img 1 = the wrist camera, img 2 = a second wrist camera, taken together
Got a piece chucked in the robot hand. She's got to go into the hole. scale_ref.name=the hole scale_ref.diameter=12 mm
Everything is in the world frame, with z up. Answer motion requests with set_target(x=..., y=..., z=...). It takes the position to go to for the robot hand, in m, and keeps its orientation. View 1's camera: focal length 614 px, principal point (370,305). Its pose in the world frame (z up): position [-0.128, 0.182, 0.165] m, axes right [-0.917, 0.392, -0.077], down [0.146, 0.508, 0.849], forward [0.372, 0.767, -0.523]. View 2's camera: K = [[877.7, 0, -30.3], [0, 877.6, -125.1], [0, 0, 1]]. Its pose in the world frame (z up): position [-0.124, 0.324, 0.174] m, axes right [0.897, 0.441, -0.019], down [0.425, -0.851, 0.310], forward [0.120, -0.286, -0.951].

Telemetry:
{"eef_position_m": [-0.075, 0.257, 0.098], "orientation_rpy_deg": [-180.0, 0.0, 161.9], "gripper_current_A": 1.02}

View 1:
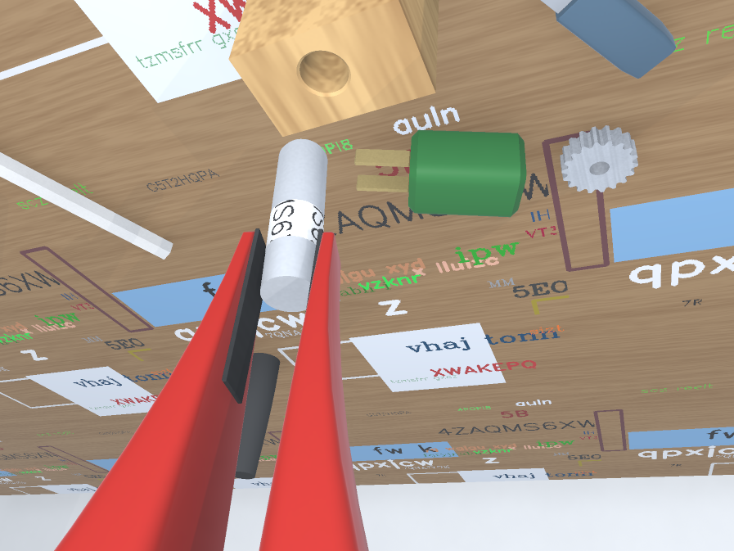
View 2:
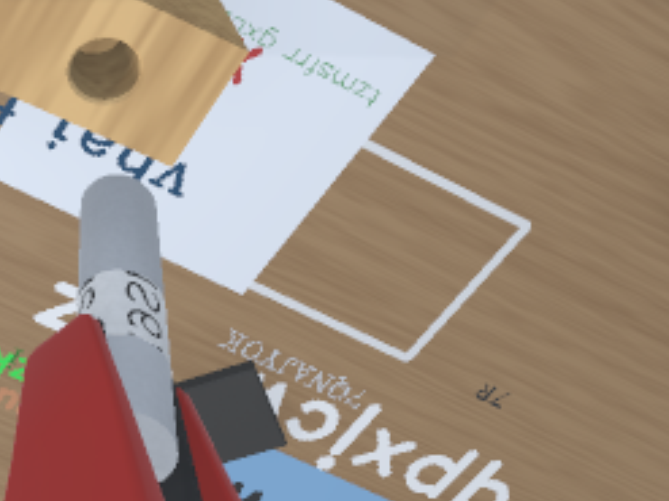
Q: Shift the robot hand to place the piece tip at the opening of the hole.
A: set_target(x=-0.074, y=0.260, z=0.067)
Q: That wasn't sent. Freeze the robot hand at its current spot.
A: set_target(x=-0.075, y=0.257, z=0.098)
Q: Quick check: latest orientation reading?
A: [-180.0, 0.0, 161.9]
